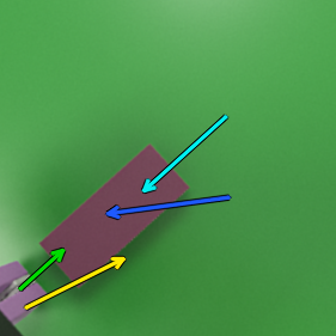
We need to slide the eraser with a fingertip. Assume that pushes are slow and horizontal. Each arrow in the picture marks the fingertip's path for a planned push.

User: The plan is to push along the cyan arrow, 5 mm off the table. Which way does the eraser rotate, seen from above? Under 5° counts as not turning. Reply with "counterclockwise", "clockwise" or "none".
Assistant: none
